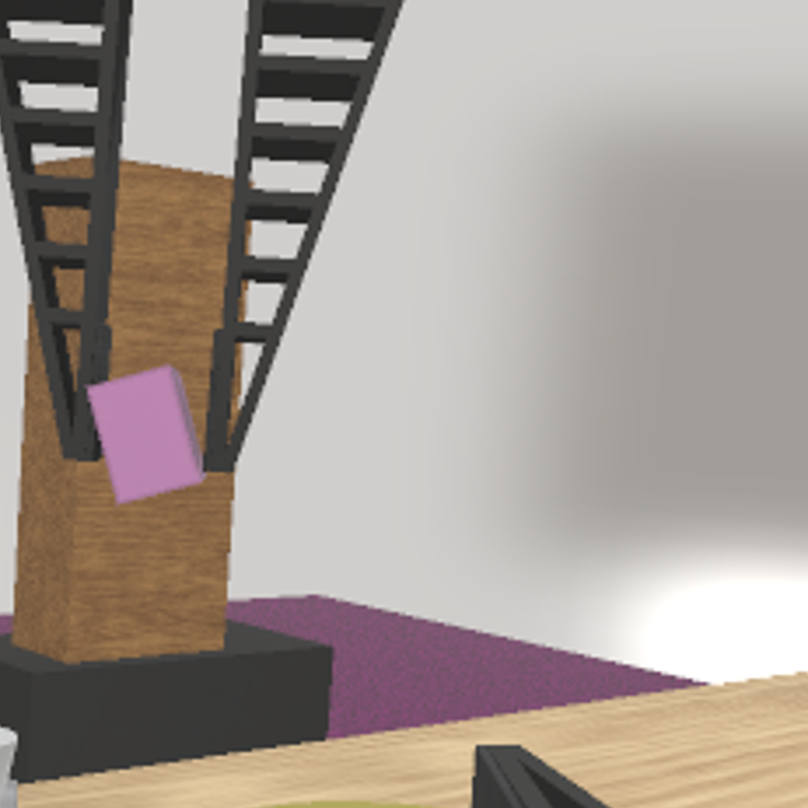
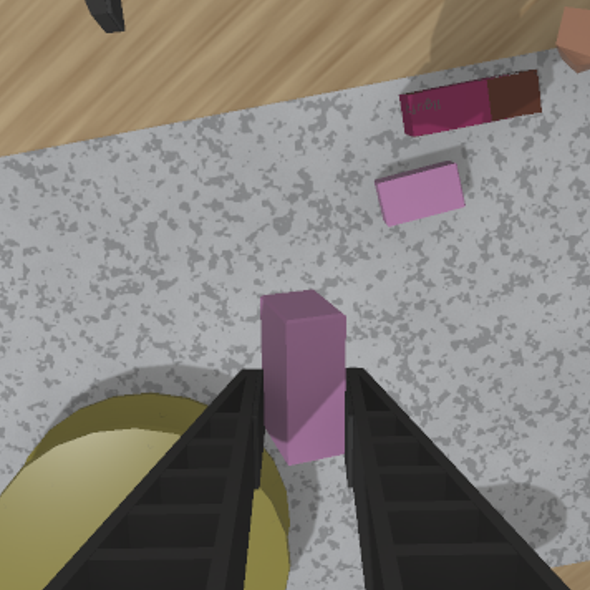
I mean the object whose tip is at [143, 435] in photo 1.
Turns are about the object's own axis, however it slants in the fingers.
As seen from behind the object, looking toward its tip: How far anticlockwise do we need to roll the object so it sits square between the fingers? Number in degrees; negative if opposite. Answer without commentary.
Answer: 19.5
